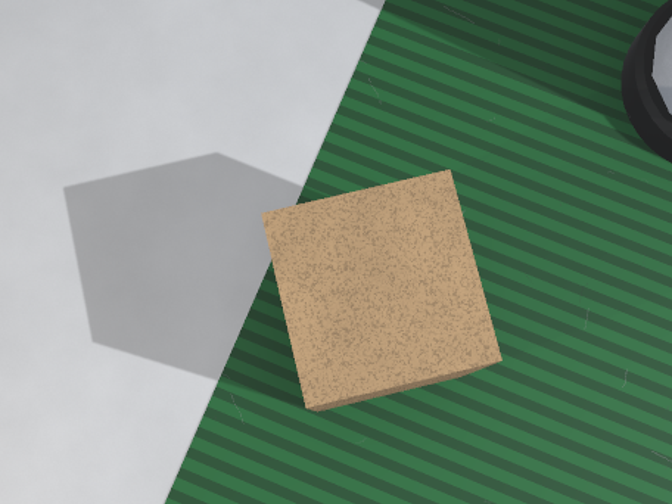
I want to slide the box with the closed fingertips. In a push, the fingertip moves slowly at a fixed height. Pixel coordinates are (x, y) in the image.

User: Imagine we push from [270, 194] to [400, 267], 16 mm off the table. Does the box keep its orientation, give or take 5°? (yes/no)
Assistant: no
